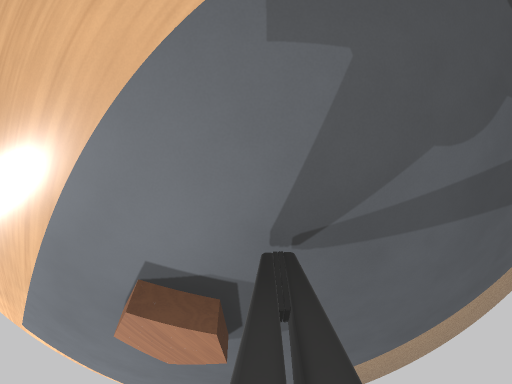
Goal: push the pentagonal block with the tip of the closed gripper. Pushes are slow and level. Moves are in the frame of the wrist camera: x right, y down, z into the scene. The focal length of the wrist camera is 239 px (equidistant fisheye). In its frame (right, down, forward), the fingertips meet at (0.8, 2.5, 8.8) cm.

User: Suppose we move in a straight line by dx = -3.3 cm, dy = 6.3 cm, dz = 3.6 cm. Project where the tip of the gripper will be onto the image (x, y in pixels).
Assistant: (213, 337)

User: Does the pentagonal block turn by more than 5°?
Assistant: Yes

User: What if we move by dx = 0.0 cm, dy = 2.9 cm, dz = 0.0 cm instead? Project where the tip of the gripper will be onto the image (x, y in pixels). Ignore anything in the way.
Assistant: (275, 324)

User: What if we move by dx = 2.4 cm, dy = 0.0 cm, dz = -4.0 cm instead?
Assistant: (388, 296)
